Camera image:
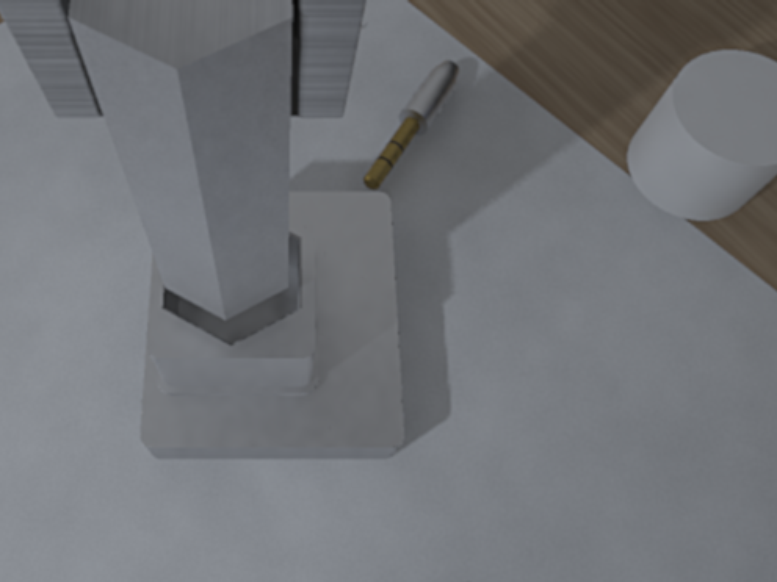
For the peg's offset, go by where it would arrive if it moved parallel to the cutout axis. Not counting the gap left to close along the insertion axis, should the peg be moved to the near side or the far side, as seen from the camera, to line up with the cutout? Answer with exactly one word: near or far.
near

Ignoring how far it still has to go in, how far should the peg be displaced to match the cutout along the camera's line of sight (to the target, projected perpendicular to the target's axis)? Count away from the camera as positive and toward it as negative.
-1 mm

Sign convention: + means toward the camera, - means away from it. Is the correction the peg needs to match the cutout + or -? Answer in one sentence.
The correction is +.

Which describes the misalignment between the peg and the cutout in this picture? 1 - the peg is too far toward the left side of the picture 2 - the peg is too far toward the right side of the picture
1

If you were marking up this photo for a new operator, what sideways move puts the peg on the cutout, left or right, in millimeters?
Right, 1 mm

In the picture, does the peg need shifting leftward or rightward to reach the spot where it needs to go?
It needs shifting rightward.
